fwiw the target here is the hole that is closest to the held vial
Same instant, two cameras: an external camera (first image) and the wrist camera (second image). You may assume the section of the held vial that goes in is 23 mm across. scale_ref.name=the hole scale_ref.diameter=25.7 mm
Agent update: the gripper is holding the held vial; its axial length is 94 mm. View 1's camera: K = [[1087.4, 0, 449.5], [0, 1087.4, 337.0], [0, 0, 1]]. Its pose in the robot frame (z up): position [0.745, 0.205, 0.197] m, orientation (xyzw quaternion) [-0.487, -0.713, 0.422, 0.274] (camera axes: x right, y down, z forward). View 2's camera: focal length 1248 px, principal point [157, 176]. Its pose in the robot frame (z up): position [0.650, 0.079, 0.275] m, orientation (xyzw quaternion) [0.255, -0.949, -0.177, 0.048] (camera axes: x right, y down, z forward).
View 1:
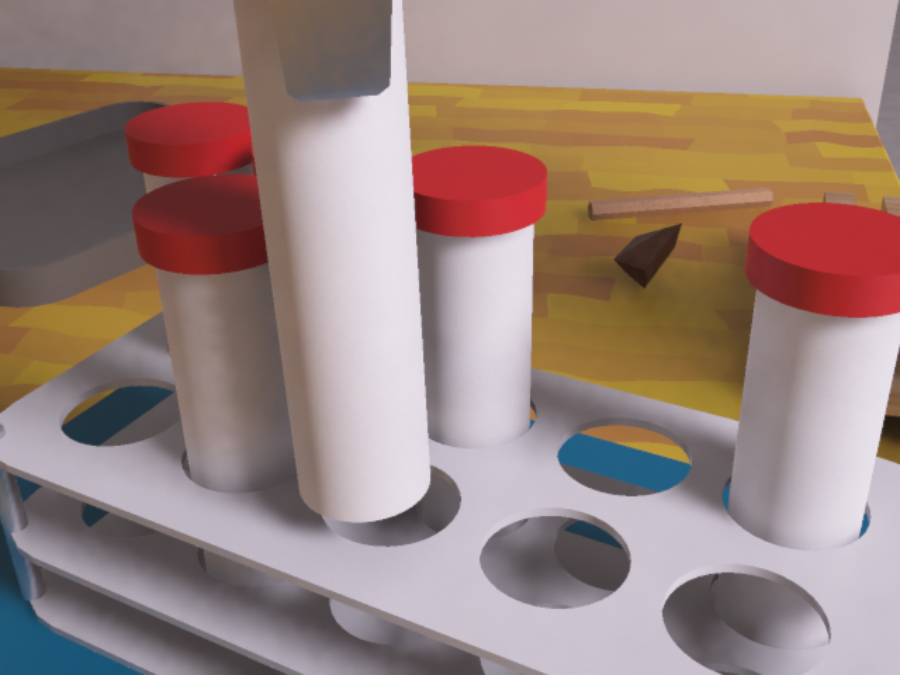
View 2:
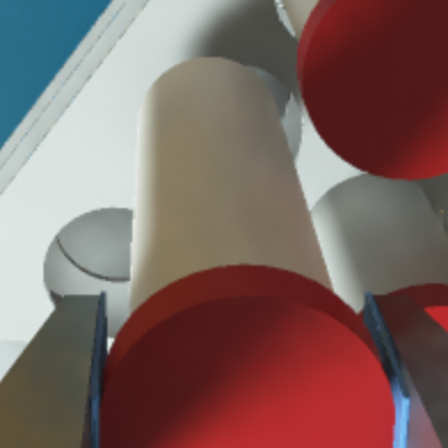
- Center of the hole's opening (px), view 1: [390, 500]
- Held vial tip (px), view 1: [365, 484]
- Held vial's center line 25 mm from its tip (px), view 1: [353, 362]
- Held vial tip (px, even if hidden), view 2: [208, 123]
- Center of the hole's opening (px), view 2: [228, 135]
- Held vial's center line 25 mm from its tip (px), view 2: [214, 175]
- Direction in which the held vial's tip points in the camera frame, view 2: [0.00, -0.34, 0.94]
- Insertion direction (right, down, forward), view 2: [0.00, -0.36, 0.93]
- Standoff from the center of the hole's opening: 7 mm
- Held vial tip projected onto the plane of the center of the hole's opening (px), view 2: [206, 110]
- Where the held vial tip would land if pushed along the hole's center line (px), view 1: [367, 515]

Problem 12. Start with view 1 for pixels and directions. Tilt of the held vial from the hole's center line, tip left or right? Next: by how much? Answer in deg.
1 degree right

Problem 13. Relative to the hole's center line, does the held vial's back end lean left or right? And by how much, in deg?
1 degree left

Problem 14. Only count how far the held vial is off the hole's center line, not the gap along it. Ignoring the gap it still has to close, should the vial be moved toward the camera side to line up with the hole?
No

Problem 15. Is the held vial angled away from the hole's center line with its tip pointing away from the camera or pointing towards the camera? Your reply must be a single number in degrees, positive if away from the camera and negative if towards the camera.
0
